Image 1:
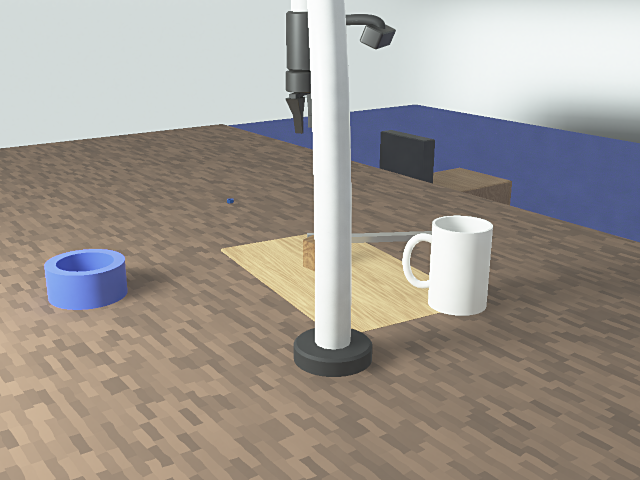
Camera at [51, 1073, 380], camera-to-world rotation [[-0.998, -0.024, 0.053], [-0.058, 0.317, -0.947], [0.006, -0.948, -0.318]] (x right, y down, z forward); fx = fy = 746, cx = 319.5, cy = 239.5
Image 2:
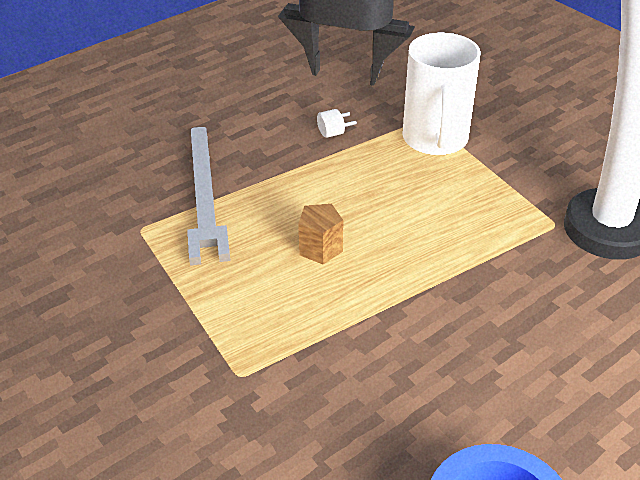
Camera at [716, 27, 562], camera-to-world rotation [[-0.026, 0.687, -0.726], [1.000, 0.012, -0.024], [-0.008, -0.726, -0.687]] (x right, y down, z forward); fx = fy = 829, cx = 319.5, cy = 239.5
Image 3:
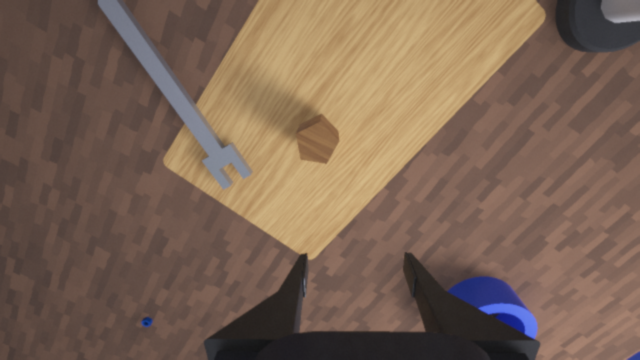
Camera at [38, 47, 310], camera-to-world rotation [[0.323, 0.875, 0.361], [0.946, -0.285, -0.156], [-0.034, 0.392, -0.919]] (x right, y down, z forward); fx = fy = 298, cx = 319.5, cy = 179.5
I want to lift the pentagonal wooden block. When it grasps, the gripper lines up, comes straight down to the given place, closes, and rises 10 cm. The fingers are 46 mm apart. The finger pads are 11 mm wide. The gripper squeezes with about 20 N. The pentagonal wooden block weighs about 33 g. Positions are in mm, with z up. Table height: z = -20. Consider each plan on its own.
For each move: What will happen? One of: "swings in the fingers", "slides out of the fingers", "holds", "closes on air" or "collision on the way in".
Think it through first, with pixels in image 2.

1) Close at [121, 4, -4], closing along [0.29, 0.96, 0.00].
Open fingertips: [295, 237] and [339, 247]
Their height above the table: 16 mm
Way in: clear.
The fingers overlap it by 27 mm from their tips.
Width at the pads: 37 mm
Once gripped, the pads press on it about 20° from head-on.
Weight: about 33 g
Center of mass: [320, 233], 8 mm horizontally from the middle of where it's gripped
The pads can hold that.
Answer: holds

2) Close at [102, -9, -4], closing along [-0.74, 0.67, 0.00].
Open fingertips: [288, 240] and [319, 218]
Their height above the table: 16 mm
Way in: clear.
The fingers overlap it by 27 mm from their tips.
They meet a corner or a slope.
That's too steep for friction to hold.
Answer: slides out of the fingers
